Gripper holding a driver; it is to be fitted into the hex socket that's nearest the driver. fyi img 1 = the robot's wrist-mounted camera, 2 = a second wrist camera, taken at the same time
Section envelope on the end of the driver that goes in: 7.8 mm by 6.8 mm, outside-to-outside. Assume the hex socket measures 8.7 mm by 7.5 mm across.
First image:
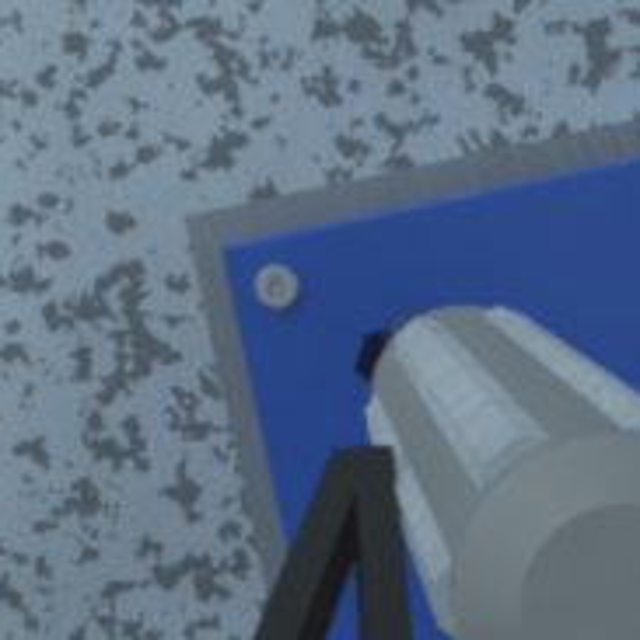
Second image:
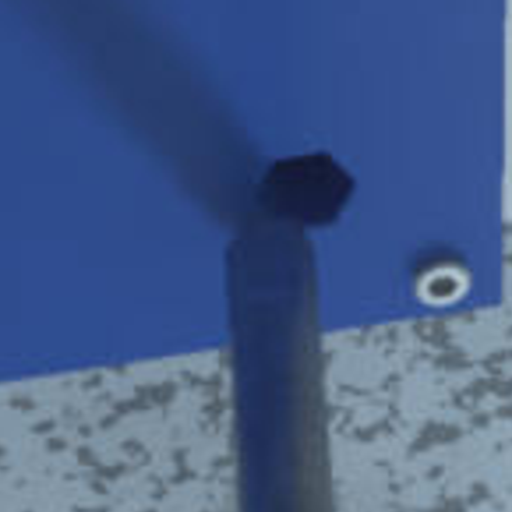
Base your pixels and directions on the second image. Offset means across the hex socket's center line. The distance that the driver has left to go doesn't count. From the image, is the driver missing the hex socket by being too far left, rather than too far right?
Yes
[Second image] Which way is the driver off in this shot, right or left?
It's off to the left.
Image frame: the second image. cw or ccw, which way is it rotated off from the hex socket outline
cw
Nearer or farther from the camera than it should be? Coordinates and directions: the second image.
farther
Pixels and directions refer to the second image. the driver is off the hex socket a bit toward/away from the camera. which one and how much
away, 2.7 mm
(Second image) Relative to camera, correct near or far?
Near
